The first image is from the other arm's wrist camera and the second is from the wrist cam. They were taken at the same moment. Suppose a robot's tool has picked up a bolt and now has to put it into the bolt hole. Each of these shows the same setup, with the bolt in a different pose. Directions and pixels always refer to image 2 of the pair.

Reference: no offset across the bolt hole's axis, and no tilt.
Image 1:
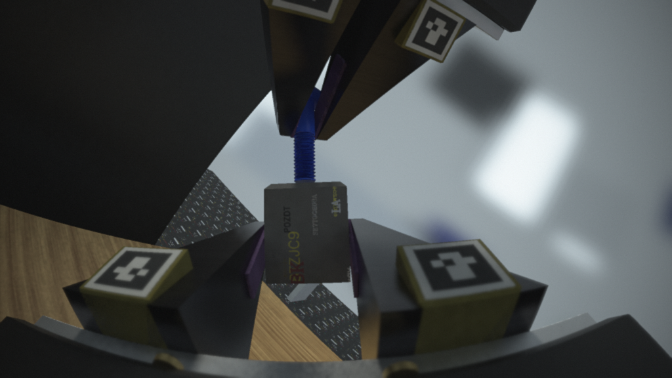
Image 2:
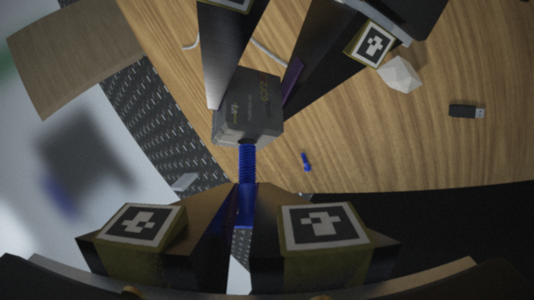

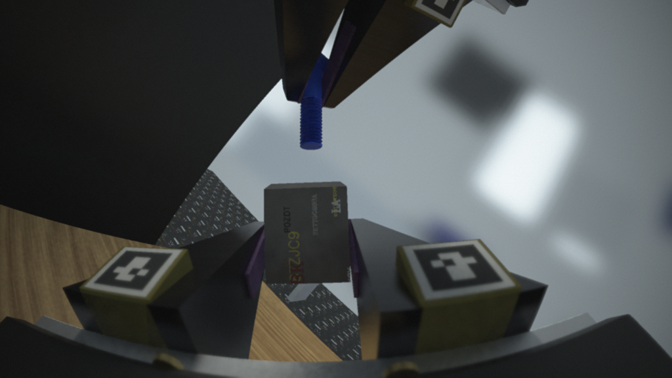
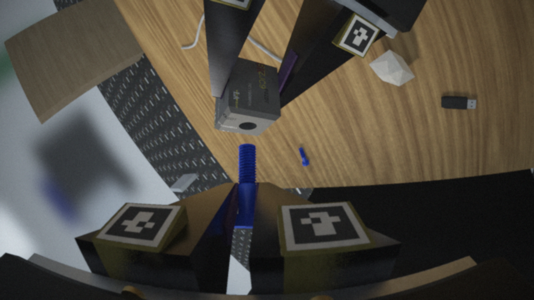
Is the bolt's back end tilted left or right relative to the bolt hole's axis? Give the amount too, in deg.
Left, 1°

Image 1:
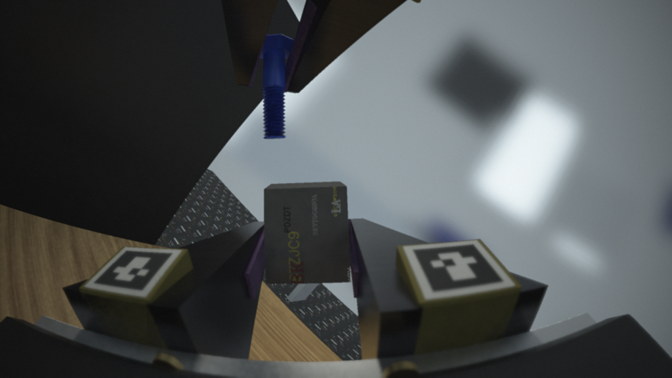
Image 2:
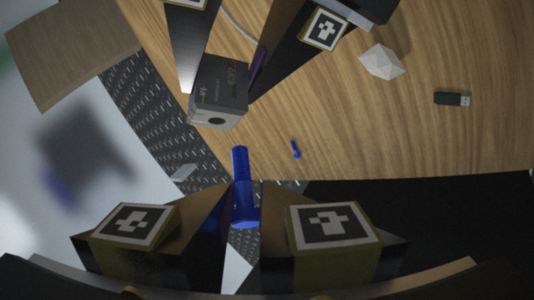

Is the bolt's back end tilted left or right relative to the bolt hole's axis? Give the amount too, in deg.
Right, 4°

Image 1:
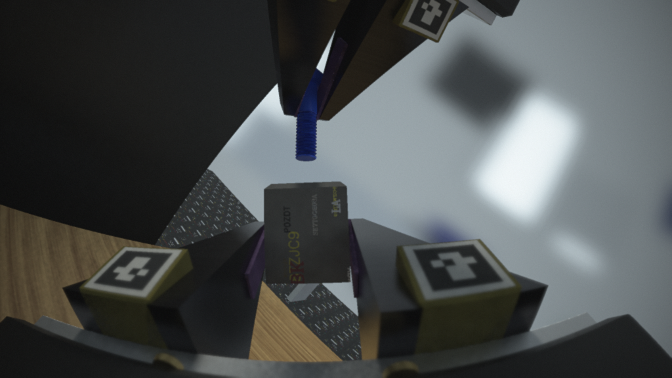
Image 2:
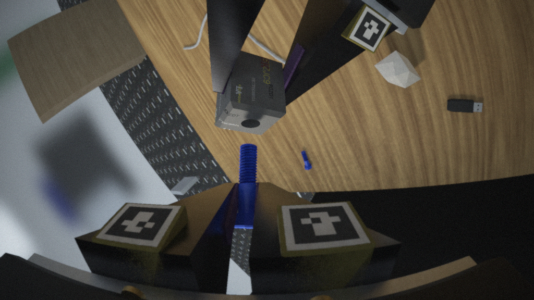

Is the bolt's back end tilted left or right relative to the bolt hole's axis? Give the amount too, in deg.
Left, 2°

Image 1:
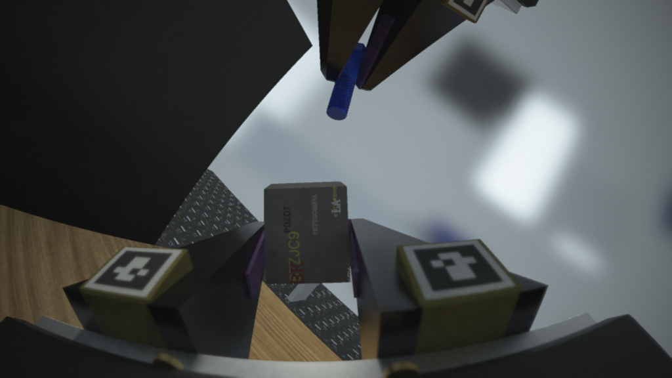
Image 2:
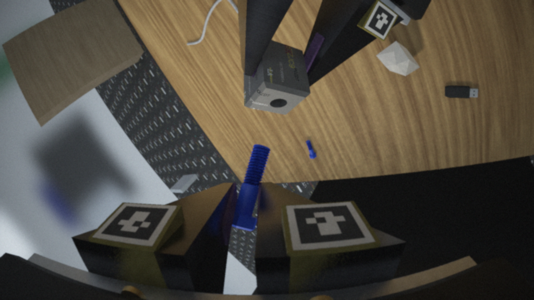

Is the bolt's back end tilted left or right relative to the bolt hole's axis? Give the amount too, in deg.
Left, 19°

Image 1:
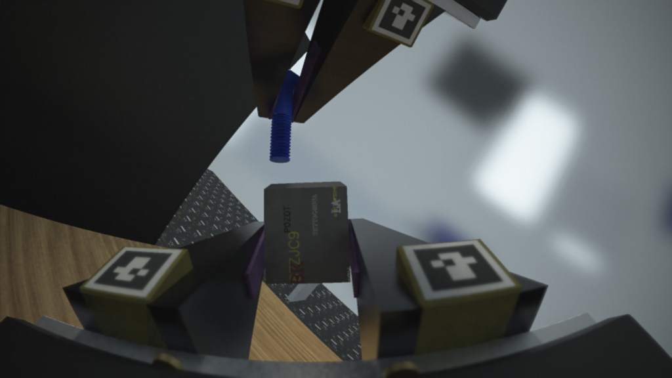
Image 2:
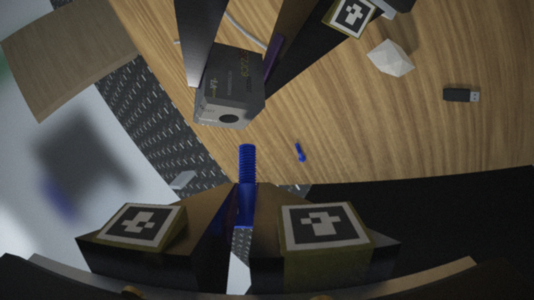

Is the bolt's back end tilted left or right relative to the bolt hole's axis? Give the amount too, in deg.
Left, 2°
